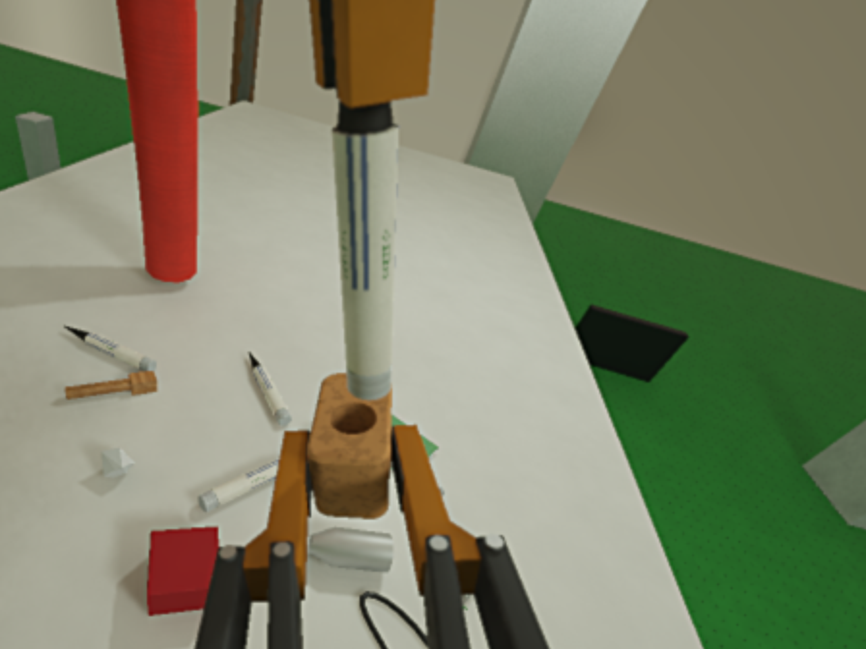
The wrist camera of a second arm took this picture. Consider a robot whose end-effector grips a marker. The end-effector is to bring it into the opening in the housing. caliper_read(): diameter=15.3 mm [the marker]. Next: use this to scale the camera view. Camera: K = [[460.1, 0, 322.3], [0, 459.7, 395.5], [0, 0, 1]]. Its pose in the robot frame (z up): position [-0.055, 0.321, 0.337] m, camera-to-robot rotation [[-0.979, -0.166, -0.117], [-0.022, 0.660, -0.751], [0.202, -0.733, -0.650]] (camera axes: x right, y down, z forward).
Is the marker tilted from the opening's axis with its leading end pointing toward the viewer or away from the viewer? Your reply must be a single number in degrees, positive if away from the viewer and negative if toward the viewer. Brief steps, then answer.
Leading end at (369, 387)
50 mm back along its center line: (366, 252)
If it were straight, that would be at (366, 247)
The difference has a component of 4.0 px toward the viewer
At about 1.45 px/mm, that's 4.0 / 1.45 = 2.8 mm
Its back end leans asin(2.8 / 50) = 3° that way, so its leading end points away from the viewer
Final answer: +3
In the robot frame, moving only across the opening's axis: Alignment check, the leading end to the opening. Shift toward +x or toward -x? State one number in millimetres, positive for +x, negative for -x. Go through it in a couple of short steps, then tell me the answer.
Move to the right ≈ -6.1 mm, along [-0.96, 0.02, 0.28]
Move away from the viewer ≈ 0.0 mm, along [-0.02, -1.00, -0.02]
x: -6.1 × -0.96 + 0.0 × -0.02 = 5.9 mm
Final answer: +5.9
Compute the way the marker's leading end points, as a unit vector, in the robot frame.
[-0.28, -0.03, -0.96]
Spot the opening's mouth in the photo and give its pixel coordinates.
(353, 417)
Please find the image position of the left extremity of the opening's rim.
(329, 418)
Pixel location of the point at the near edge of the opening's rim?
(353, 434)
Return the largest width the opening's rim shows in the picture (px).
48
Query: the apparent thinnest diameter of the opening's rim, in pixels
32
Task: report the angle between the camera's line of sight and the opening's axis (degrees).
47
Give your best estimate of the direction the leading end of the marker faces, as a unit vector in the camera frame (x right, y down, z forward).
[0.08, 0.73, 0.68]
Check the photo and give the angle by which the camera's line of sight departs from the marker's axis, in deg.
48
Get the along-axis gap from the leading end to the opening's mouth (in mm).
14.2
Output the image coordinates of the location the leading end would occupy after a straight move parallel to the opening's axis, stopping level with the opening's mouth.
(369, 417)
